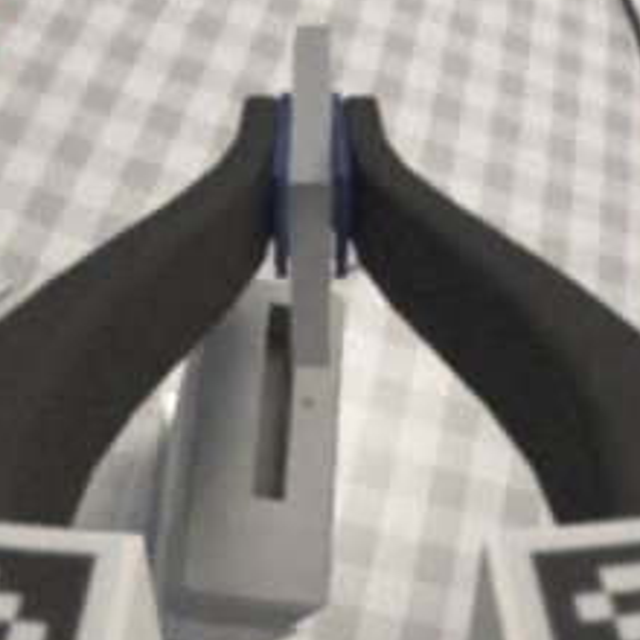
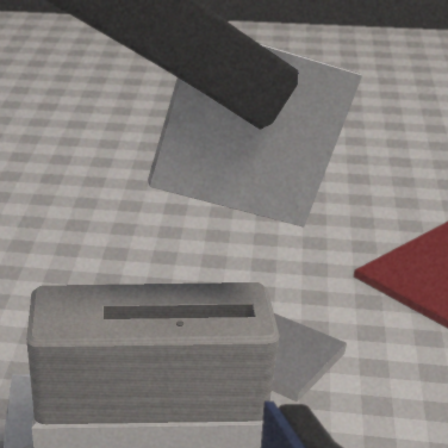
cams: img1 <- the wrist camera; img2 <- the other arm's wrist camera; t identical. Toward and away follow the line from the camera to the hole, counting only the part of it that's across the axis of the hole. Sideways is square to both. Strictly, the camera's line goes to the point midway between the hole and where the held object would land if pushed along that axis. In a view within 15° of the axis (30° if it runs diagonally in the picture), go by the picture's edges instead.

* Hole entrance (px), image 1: [276, 397]
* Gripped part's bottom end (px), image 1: [311, 275]
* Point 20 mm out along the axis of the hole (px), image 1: [297, 359]
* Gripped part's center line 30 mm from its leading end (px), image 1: [311, 134]
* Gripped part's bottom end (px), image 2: [226, 204]
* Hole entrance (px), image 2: [178, 311]
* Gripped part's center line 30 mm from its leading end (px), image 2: [267, 82]
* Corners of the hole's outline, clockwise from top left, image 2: [103, 305], [252, 303], [255, 316], [103, 318]
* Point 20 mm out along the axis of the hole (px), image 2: [181, 247]
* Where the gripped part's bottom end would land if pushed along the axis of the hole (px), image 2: [217, 308]
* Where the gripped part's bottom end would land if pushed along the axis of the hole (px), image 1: [277, 347]

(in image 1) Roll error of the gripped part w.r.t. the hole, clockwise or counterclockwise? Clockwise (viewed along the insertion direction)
Counterclockwise

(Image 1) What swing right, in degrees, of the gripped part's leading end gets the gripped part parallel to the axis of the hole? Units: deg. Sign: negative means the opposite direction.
-18

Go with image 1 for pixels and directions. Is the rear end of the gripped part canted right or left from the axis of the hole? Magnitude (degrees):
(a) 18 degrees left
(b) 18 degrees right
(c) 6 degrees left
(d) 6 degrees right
a

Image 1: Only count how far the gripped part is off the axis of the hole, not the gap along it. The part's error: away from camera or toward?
Away from the camera.

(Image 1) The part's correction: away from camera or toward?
Toward the camera.

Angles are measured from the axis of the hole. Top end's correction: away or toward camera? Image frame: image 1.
toward

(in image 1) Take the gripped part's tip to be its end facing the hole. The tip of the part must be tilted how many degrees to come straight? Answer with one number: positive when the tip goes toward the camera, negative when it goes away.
-11°

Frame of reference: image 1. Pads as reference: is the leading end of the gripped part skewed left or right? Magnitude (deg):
0 degrees

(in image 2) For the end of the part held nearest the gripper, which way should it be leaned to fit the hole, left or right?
left

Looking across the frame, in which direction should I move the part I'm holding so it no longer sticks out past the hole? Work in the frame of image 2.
To the left.

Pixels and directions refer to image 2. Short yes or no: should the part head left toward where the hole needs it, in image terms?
Yes
